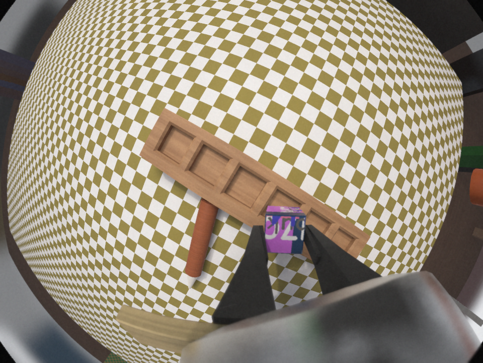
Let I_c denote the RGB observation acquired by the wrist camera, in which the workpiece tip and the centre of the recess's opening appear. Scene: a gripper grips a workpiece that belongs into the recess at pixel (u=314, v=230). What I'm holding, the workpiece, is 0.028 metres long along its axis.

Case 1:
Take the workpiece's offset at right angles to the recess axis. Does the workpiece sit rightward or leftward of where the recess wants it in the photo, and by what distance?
Leftward, 25.8 mm

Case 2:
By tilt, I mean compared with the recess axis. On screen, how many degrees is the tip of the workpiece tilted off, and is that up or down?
4°, down

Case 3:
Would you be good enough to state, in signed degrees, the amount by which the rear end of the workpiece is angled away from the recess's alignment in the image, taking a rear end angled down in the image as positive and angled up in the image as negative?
-4°

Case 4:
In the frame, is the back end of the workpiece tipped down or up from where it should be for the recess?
up

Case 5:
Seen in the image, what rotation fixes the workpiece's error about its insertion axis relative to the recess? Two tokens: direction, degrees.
clockwise 30

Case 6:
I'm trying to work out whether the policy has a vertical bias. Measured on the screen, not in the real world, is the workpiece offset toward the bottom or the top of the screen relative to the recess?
Top

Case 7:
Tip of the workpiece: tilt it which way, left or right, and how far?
8° to the left

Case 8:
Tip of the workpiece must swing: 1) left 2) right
1
